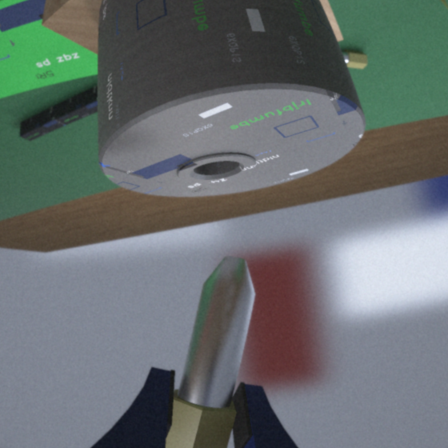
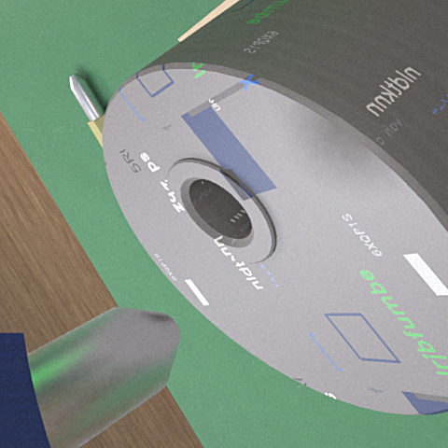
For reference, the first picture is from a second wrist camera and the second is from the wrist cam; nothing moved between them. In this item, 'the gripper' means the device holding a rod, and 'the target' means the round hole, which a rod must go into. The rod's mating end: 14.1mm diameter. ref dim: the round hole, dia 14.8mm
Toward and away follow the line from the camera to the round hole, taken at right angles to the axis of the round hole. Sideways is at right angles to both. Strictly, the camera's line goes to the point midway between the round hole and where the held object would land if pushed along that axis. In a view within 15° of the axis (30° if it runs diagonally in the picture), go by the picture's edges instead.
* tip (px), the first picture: [235, 258]
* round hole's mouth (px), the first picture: [217, 171]
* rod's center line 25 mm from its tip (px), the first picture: [215, 350]
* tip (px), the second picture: [166, 328]
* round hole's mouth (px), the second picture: [215, 212]
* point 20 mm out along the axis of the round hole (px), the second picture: [151, 270]
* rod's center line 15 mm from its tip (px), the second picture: [106, 365]
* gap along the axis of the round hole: 0.0288 m
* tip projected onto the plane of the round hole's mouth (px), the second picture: [265, 232]
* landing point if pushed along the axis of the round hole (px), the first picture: [220, 158]
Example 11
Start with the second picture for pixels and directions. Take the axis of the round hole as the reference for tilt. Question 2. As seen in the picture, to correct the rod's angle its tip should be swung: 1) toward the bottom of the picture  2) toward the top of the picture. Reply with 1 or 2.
2
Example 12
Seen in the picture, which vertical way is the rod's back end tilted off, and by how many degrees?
Up, 9.3°
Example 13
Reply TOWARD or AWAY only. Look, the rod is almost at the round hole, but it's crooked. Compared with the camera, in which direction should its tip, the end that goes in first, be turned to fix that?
TOWARD
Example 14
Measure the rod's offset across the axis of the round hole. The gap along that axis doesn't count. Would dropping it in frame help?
No
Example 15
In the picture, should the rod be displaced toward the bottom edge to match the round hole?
No
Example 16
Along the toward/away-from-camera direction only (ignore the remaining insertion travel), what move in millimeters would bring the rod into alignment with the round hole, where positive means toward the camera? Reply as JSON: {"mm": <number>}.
{"mm": -6.9}
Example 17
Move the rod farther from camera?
Yes
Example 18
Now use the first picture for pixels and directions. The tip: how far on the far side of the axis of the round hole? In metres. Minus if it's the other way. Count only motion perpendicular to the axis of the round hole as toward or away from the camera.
-0.0111
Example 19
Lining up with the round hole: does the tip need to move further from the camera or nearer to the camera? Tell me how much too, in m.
further, 0.0111 m
